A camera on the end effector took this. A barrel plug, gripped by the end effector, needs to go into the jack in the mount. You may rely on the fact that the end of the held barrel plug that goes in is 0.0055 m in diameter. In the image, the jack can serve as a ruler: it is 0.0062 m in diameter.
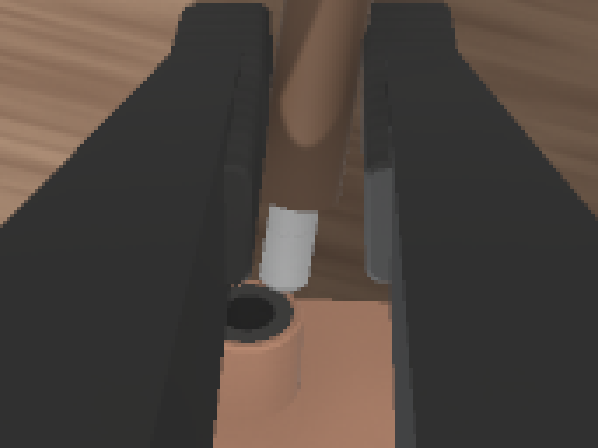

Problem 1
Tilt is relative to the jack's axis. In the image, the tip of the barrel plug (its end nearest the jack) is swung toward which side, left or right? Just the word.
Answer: left
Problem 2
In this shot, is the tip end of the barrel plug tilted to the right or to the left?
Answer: It's tilted to the left.
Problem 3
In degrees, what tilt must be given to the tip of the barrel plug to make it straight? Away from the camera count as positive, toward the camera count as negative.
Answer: +9°
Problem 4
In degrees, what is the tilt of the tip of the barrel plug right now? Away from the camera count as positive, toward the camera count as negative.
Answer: -9°
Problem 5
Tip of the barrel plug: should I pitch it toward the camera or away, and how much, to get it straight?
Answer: Away, 9°
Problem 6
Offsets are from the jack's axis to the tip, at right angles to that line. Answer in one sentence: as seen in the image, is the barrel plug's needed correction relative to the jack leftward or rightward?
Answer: Its needed correction is leftward.
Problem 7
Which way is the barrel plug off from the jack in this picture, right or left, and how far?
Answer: Right, 3.7 mm
